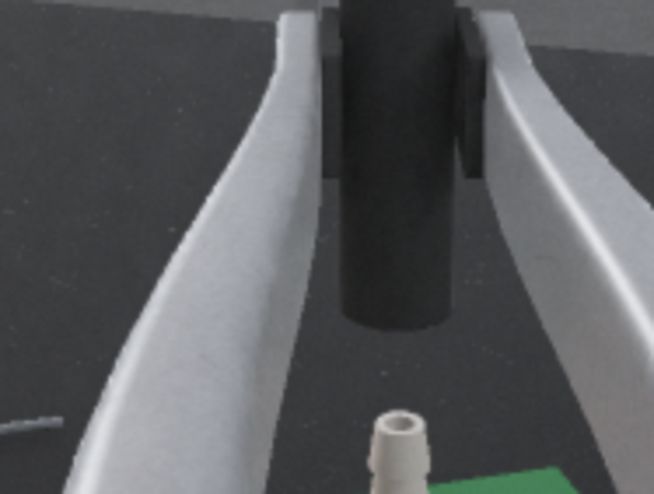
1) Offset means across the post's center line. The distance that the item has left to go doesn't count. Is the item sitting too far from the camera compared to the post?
Yes
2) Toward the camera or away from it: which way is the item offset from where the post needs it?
Away
